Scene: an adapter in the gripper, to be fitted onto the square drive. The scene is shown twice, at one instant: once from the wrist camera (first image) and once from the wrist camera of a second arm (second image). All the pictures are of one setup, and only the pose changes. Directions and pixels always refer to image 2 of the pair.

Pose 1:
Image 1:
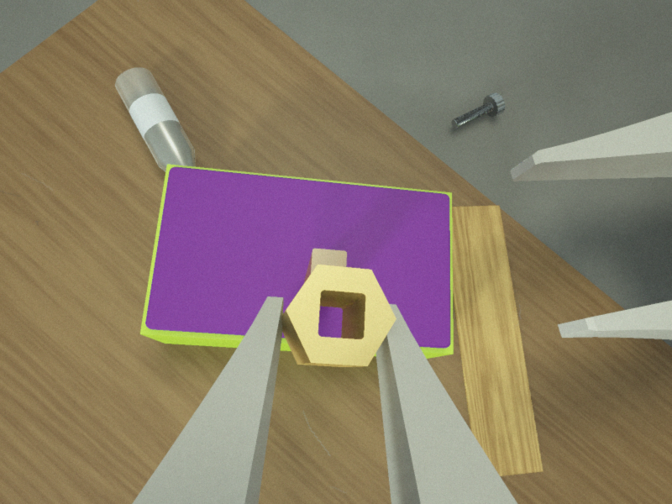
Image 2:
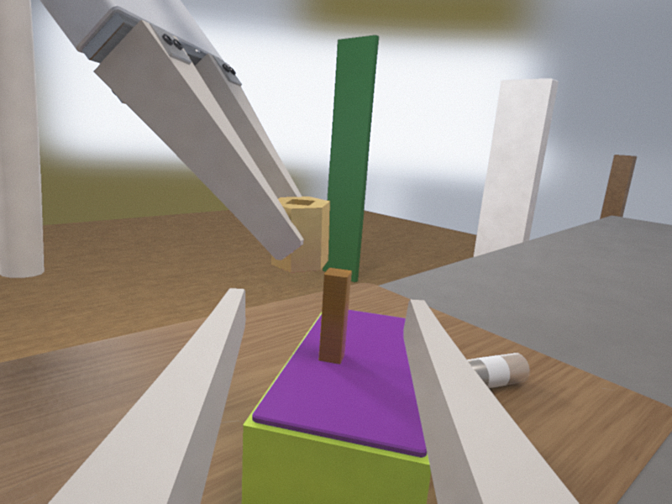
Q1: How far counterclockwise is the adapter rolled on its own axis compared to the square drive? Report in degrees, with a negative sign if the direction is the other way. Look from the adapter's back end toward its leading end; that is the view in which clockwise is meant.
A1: 0
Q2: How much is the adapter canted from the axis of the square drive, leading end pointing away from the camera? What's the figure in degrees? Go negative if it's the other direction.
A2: +3
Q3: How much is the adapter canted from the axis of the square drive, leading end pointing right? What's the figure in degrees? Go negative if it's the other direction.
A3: +2
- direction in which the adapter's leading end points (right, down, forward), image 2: [-0.03, 0.95, 0.32]

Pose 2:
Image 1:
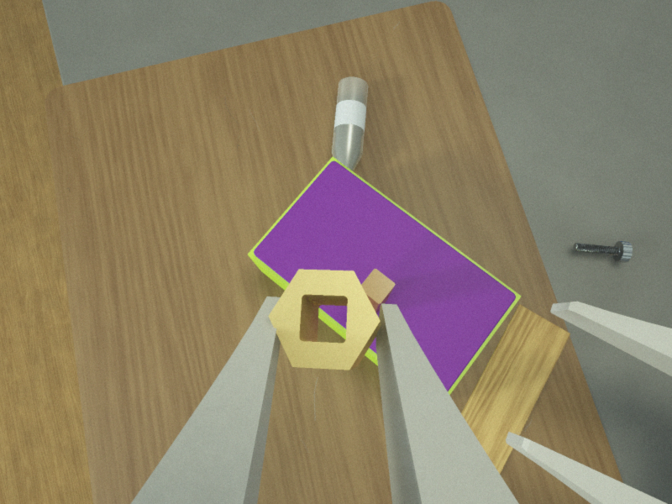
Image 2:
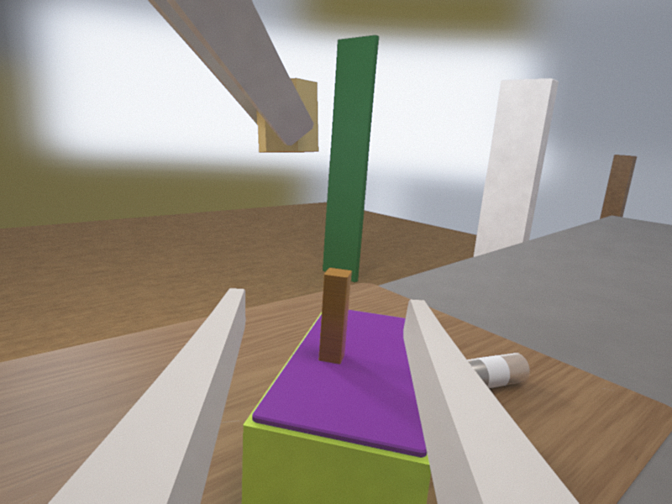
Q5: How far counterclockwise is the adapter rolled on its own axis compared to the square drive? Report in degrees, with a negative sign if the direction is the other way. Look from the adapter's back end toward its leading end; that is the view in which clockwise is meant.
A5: +36
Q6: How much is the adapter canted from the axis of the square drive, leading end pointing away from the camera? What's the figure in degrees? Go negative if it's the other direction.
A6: -4
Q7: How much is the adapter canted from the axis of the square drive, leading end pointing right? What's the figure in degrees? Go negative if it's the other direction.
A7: +5
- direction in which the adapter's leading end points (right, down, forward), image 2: [0.01, 0.98, 0.20]

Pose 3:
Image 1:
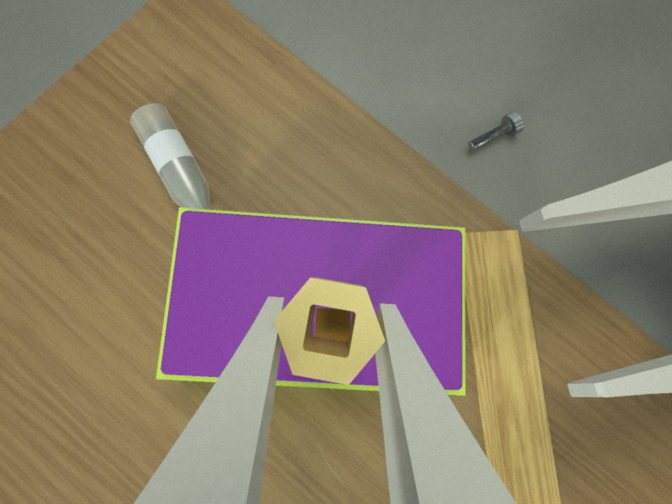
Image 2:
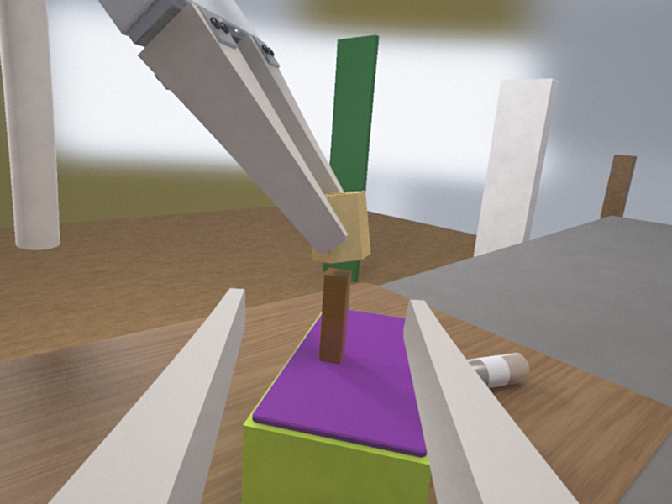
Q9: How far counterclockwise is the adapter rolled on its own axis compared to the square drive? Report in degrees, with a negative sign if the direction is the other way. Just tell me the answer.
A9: -7
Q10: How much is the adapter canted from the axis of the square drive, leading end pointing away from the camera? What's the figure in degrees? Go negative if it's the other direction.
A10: -5
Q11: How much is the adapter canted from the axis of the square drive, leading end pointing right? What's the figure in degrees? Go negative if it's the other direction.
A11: +10
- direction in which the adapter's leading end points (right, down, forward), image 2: [0.09, 0.98, 0.16]

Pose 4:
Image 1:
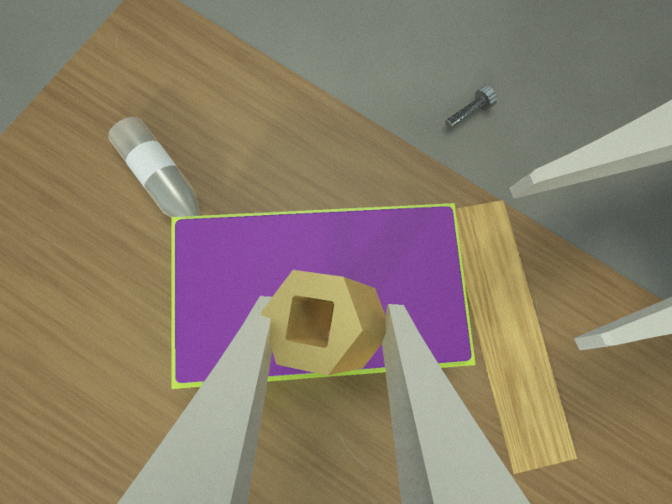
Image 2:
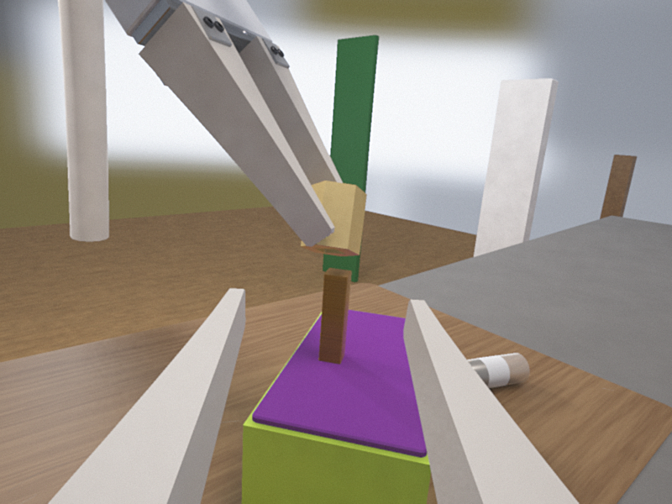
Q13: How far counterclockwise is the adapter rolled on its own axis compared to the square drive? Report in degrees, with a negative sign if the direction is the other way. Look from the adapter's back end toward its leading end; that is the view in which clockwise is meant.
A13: -14
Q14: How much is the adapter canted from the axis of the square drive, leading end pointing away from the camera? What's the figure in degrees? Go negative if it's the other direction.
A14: -23
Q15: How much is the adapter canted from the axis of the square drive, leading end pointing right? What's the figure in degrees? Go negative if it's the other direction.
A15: -4
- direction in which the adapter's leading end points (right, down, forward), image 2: [-0.13, 0.98, -0.15]

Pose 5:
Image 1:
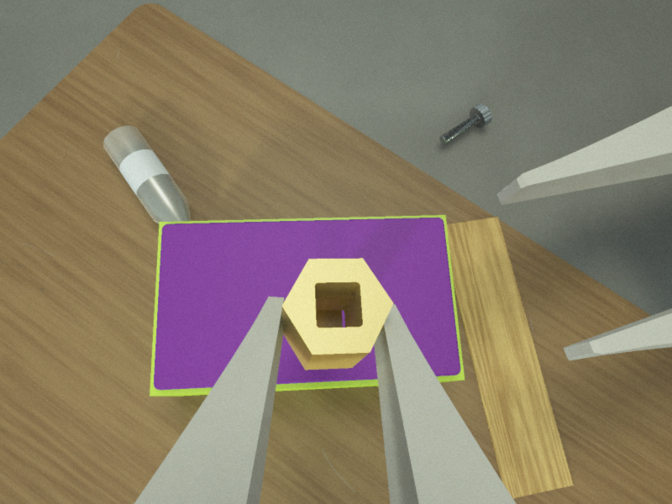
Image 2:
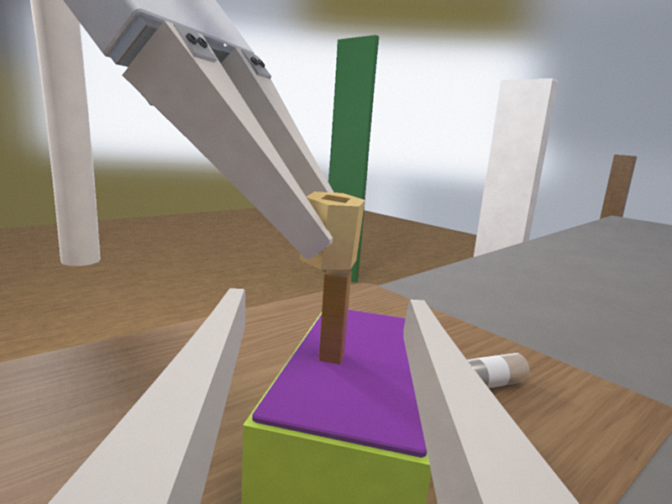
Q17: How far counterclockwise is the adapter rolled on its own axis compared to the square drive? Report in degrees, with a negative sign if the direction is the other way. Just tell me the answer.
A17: 0
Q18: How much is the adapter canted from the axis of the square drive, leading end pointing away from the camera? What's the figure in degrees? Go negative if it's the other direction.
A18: +4
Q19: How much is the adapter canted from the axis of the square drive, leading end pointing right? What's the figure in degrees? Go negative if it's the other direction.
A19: -3
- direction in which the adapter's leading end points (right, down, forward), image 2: [-0.12, 0.94, 0.33]

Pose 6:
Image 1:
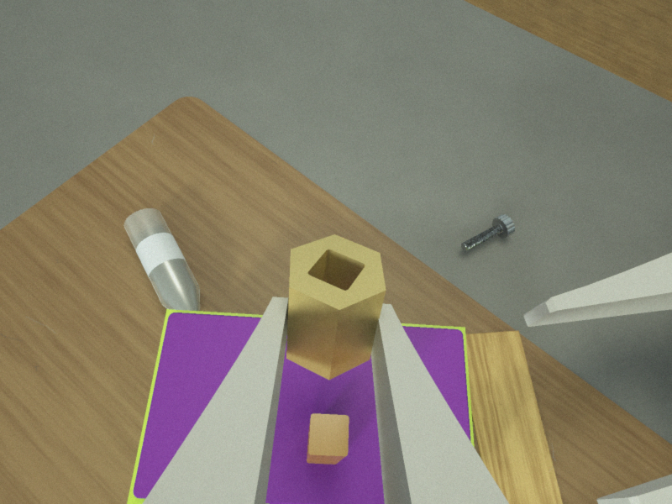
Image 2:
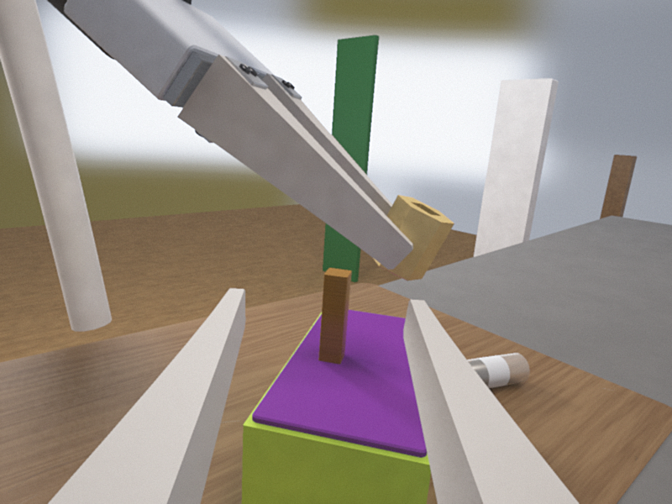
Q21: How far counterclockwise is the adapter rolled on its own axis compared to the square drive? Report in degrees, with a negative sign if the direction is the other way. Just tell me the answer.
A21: -27
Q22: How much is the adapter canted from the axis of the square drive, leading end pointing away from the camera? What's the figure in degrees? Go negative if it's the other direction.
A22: +4
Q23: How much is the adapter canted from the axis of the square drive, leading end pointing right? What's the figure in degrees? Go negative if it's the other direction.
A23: -22
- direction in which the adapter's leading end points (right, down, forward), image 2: [-0.42, 0.85, 0.33]
